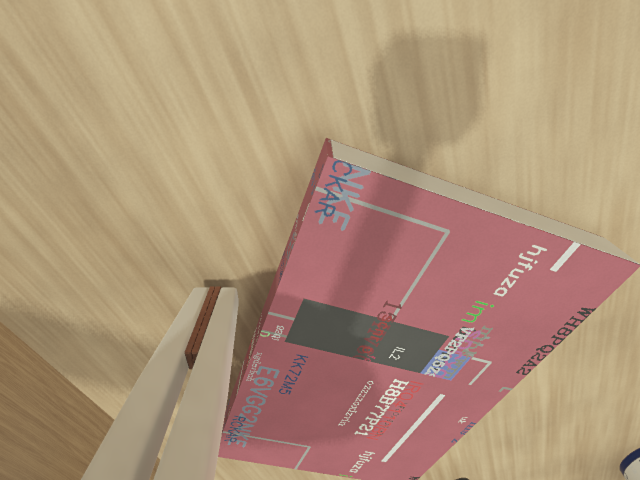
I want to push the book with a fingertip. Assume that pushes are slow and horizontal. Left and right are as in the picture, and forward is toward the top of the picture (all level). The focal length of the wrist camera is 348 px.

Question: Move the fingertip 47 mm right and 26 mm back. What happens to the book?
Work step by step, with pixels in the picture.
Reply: The push goes from [217, 293] to [316, 331].
In the picture, it goes mostly right.
The center of mass is at [379, 362]. Projected to the push's height, it's at [378, 356].
The push's line passes through the center of mass.
Pushing right, through the center of mass, slides it with almost no turn.
Answer: It slides along with almost no turn.

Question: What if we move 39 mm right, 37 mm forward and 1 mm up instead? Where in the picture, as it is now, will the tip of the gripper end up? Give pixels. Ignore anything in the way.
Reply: [296, 225]

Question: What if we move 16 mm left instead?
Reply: [182, 294]
